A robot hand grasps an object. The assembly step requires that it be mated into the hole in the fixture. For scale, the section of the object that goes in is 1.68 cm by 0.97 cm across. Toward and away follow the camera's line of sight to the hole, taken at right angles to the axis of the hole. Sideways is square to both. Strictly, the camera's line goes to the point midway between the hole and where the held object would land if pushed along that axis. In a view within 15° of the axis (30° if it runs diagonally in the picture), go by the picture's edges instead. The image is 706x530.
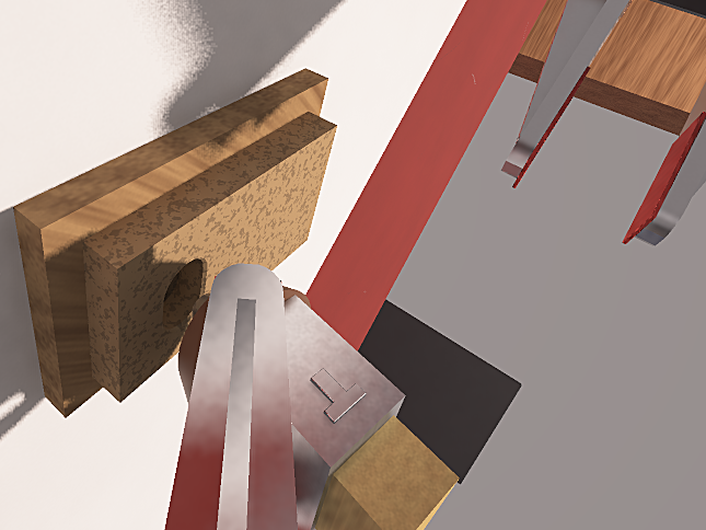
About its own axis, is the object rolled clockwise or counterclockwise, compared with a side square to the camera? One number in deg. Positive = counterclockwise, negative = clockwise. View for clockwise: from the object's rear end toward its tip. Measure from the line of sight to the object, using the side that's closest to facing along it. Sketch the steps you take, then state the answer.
Across its tip, its midline runs from (192, 317) to (214, 303)
Square to the camera, that would run from (193, 319) to (213, 300)
So it's rolled about 23° clockwise
So: -23
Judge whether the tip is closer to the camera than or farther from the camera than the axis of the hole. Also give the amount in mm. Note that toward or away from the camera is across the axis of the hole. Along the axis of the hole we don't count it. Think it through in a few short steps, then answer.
Tip at (203, 310), hole at (185, 296)
Gap along the axis ≈ 4.1 mm
Pushed straight in, it lands at (189, 299)
Its miss has a component of 5.0 px farther from the camera
Scale that way ≈ 1.95 px/mm
Offset = 5.0 / 1.95 = 2.6 mm
So: Farther, 2.6 mm
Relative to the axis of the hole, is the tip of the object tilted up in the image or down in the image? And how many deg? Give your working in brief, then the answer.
Tip at (203, 310)
50 mm back along its center line: (388, 512)
If it were straight, that would be at (416, 472)
The difference has a component of 48.2 px down in the image
At about 6.31 px/mm, that's 48.2 / 6.31 = 7.6 mm
Its rear end leans asin(7.6 / 50) = 9° that way, so its tip points up in the image
So: Up, 9 degrees
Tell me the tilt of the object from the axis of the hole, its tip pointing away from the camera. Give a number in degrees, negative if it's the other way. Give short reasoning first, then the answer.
If it were straight, the object would be seen about 67° from end-on
It's seen about 61° from end-on
Its rear end leans 67 - 61 = 6° closer to the camera, so its tip points farther from the camera
So: +6
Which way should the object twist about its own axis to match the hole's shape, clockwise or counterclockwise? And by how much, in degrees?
Clockwise, 6 degrees
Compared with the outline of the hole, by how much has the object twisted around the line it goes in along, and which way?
Anticlockwise, 6°.
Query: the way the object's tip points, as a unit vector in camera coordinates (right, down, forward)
[-0.64, -0.51, 0.57]
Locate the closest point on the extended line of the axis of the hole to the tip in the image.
(199, 307)
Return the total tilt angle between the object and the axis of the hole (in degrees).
11 degrees
